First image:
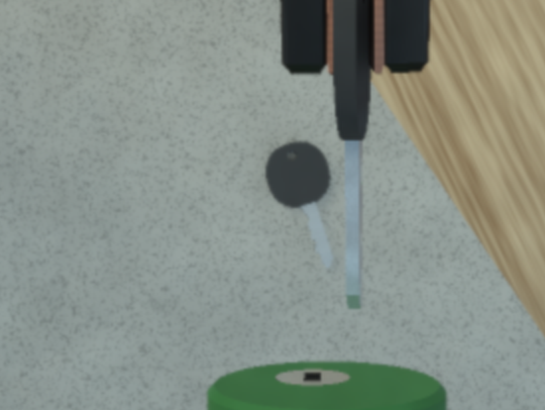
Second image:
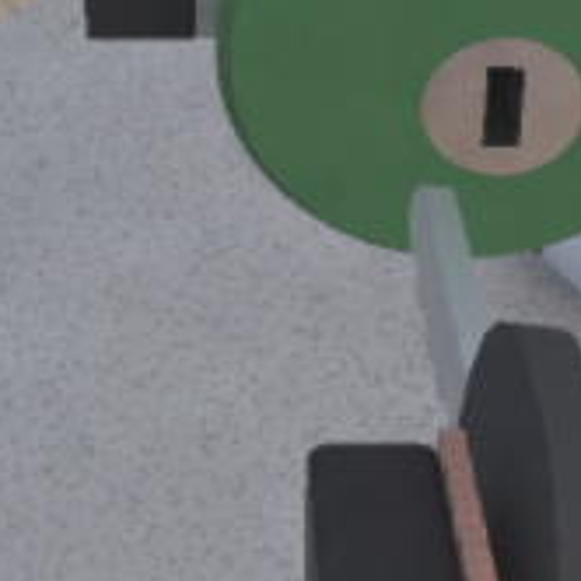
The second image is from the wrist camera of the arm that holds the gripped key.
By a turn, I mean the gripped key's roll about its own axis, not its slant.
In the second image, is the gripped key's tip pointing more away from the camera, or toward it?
away
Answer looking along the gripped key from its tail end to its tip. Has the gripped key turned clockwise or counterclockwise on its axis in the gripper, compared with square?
clockwise
